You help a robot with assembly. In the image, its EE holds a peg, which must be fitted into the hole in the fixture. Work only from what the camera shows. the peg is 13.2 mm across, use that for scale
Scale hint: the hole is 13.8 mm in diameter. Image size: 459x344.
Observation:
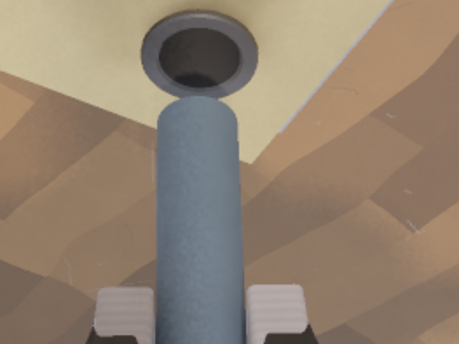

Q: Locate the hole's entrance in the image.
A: x=199, y=60
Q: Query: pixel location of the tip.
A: x=197, y=124
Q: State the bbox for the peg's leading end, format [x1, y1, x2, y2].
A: [156, 96, 237, 152]
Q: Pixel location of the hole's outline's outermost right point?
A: x=240, y=62
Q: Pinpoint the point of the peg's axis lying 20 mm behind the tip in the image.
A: x=199, y=221
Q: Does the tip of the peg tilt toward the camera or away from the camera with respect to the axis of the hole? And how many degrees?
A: 0°
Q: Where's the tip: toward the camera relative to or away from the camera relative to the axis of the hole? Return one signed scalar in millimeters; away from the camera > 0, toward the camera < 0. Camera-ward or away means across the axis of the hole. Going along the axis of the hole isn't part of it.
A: -0.1
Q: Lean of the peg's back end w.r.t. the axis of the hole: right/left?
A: right
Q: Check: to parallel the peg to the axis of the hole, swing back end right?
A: no
